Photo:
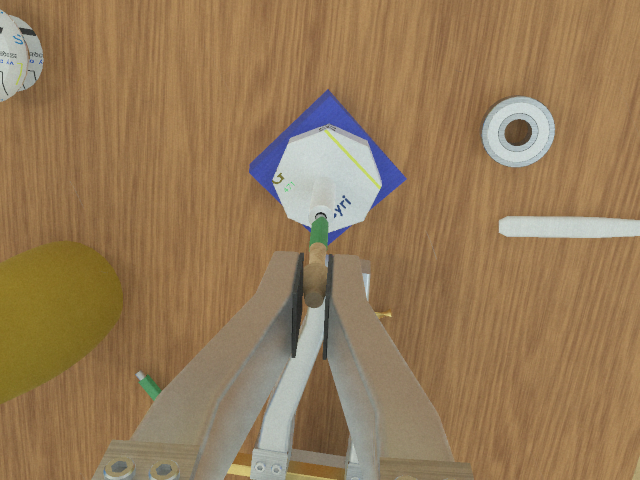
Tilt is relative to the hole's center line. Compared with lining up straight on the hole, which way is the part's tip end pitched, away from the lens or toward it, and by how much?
Toward the lens, 4°
